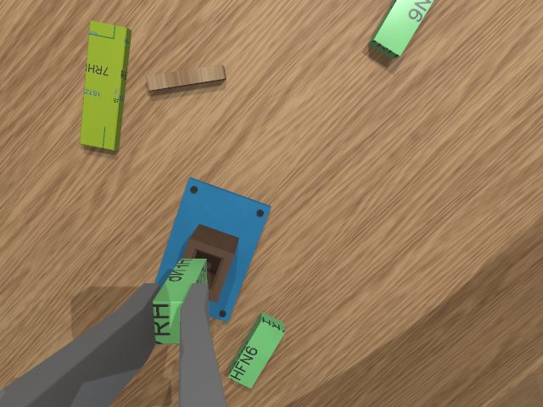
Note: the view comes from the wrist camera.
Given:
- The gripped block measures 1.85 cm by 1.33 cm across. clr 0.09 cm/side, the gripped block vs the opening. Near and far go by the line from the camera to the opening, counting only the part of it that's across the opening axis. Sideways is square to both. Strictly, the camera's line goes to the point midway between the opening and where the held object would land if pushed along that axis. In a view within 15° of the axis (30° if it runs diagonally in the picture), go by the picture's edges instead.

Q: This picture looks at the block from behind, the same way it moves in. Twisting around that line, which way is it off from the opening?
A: Counterclockwise.
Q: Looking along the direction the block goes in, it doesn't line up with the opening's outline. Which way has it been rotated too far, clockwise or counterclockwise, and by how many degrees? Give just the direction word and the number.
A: counterclockwise 20
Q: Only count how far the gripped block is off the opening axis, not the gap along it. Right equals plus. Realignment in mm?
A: 3.6 mm
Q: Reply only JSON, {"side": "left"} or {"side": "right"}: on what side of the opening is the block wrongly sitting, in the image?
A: {"side": "left"}
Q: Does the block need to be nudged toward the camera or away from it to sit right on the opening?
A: Away from it
